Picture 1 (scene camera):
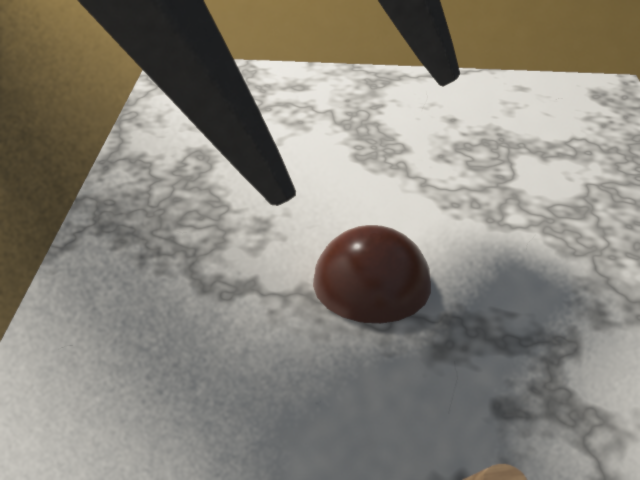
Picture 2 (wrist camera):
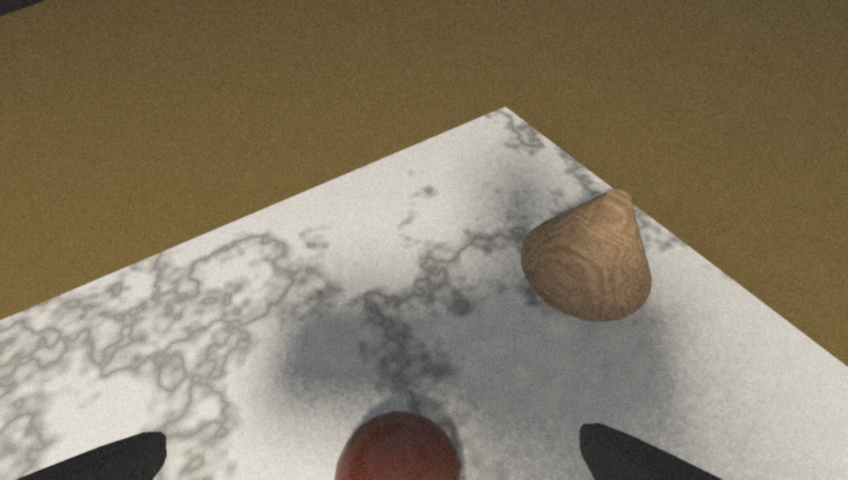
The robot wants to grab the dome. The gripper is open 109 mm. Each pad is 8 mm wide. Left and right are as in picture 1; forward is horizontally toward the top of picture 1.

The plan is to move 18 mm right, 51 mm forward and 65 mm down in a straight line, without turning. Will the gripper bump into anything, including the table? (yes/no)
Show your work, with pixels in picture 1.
Path of the gripper's tip: (378, 134) to (402, 203)
Height above the table: 69 mm to 3 mm
After 68 mm, a finger hits the dome at (330, 248).
Answer: yes
